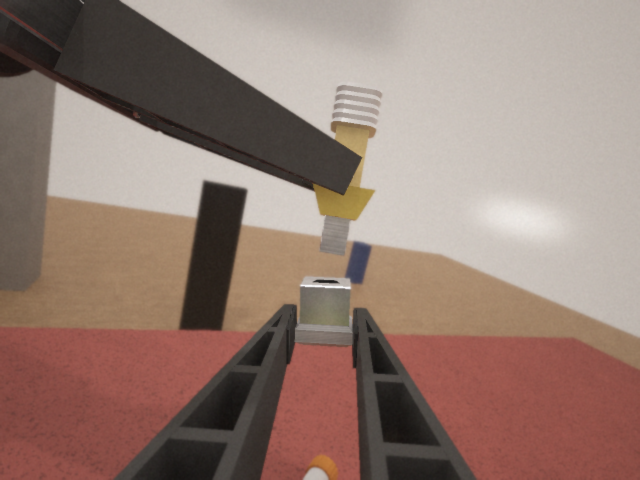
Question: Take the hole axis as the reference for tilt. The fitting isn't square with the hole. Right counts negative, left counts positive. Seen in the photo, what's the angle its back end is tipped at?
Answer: -8°

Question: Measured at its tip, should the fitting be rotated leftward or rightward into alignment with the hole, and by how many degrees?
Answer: Rightward, 8°

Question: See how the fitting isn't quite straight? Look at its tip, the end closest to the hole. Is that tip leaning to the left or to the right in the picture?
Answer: Left

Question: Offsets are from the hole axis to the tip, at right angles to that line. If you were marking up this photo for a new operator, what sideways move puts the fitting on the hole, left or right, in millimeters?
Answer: Left, 1.8 mm

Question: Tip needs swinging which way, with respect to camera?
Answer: Away from the camera.
